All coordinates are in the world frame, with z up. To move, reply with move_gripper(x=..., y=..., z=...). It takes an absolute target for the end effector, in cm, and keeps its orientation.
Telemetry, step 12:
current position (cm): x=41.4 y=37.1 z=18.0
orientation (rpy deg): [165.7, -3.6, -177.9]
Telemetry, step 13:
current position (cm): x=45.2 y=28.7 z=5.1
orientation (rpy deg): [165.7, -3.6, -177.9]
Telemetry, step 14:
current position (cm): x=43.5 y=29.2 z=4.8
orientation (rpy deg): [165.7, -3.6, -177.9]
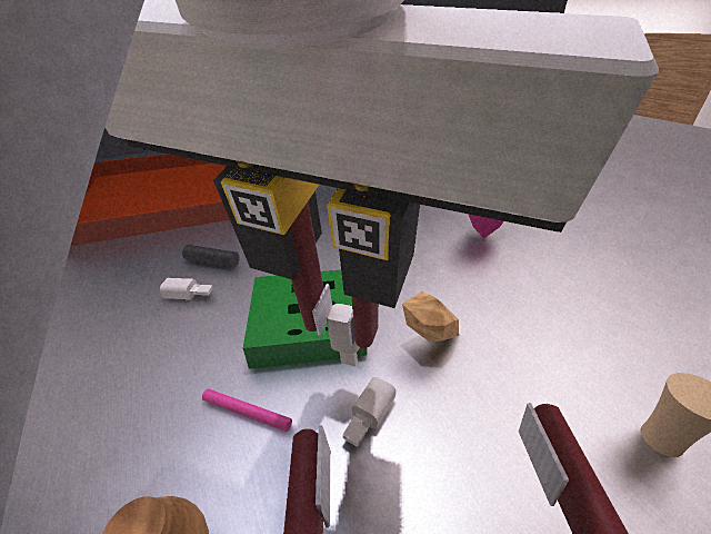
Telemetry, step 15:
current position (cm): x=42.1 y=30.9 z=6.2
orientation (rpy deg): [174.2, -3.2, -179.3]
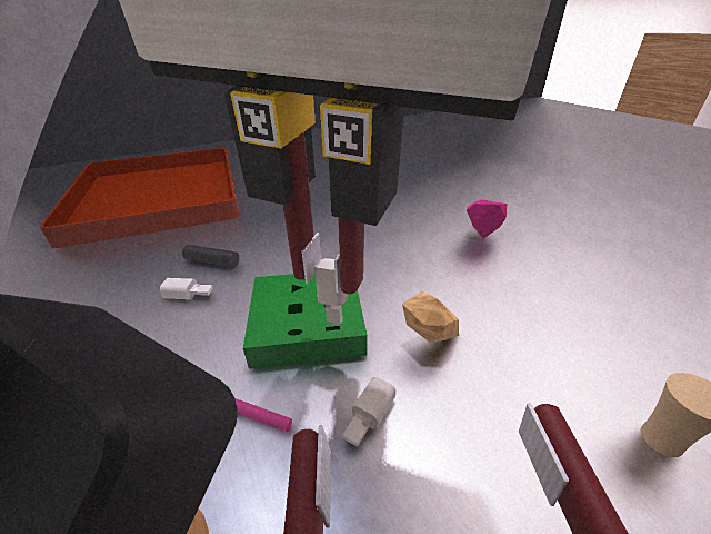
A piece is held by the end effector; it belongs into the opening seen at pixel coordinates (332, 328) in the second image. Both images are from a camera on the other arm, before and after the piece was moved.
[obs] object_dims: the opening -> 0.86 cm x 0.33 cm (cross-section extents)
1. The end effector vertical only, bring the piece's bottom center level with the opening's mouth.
move_gripper(x=42.1, y=30.9, z=4.5)

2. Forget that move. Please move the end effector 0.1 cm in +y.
move_gripper(x=42.1, y=31.0, z=6.2)

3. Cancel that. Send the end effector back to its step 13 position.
move_gripper(x=45.2, y=28.7, z=5.1)
